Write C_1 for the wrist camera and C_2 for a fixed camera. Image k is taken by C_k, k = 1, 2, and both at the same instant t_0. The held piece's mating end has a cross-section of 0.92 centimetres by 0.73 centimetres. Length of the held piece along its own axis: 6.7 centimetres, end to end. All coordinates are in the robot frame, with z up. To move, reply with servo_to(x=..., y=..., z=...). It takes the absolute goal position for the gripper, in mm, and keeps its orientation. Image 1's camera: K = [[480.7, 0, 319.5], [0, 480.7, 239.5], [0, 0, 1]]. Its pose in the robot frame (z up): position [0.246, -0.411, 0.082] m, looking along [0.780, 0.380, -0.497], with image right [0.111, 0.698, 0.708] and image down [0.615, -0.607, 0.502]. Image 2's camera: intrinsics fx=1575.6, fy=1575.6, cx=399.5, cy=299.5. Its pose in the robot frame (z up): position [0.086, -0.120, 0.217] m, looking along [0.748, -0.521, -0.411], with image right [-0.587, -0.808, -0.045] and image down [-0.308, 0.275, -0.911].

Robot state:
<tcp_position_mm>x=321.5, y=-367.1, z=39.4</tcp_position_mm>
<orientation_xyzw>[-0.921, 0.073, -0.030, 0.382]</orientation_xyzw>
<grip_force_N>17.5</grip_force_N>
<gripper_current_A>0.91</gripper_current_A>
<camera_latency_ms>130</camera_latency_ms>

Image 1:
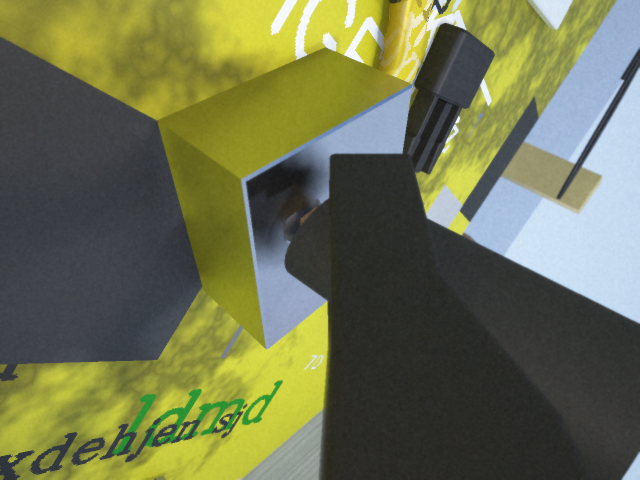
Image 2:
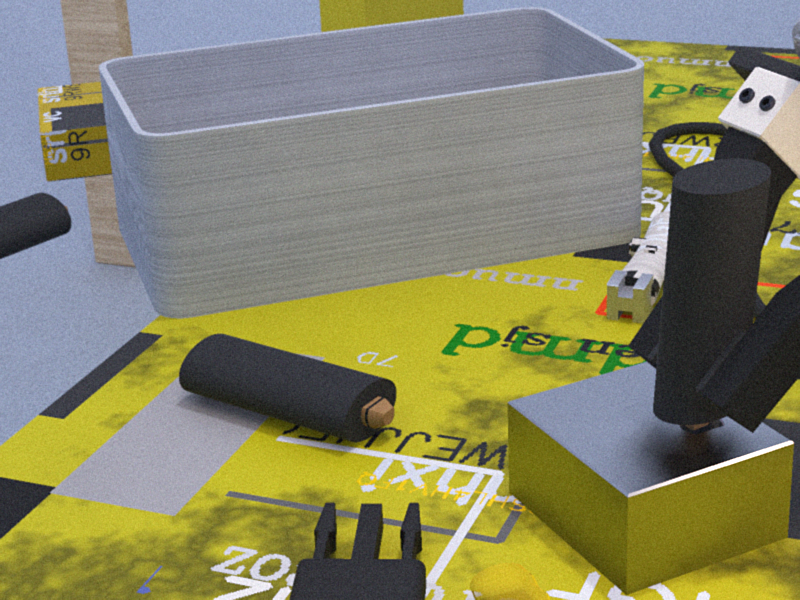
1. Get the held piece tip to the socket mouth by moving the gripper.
servo_to(x=321.3, y=-368.6, z=39.1)
